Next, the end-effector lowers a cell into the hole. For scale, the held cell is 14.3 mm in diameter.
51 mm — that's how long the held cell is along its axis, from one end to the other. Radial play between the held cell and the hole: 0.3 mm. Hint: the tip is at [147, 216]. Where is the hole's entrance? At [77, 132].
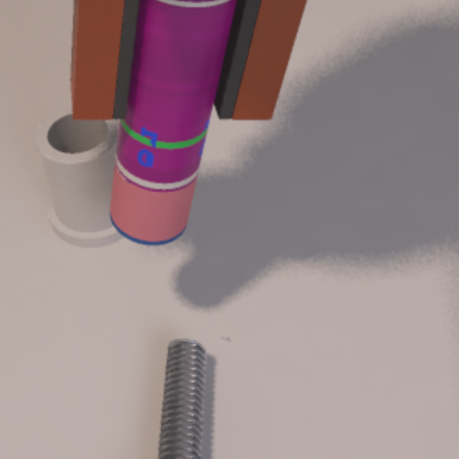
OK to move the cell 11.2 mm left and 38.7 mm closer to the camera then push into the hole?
Not yet. That move goes the wrong way. Swing the cell's back end 12° left, pivoting on its tip. Move the cell 11.2 mm left and 38.7 mm farther from the camera. Then guide it straight in.
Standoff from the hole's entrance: 9.8 mm
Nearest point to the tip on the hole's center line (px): [70, 100]
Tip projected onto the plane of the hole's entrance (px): [152, 250]
